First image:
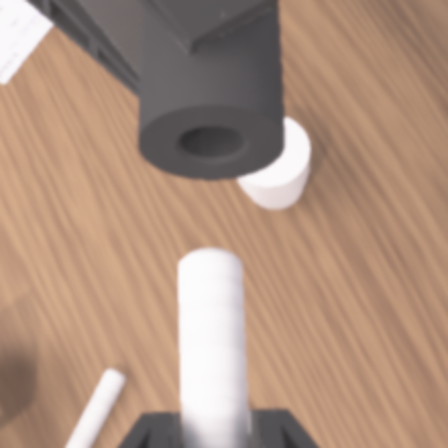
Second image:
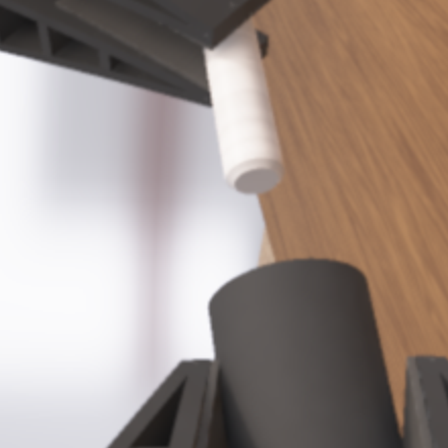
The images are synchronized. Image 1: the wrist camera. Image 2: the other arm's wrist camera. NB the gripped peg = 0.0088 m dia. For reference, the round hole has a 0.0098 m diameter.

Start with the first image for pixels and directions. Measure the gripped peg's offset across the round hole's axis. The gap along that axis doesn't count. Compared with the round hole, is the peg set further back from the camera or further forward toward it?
Further forward
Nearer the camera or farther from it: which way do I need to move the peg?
Farther from it.
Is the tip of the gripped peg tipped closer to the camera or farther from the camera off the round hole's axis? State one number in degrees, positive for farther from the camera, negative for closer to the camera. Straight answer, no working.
0
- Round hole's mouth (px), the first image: (211, 145)
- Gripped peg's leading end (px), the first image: (210, 258)
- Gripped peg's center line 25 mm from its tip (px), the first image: (215, 431)
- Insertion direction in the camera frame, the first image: [0.00, -0.98, 0.20]
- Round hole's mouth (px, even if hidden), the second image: (287, 298)
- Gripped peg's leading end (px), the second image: (256, 181)
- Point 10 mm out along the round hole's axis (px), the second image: (276, 236)
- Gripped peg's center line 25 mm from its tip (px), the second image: (233, 60)
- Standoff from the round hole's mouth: 20 mm
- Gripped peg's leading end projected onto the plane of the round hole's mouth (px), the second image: (277, 298)
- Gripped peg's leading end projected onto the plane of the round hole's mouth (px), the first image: (209, 140)
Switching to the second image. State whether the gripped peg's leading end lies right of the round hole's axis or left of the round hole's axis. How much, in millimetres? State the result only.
Left, 1 mm
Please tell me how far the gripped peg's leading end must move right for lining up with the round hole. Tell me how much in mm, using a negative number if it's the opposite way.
+1
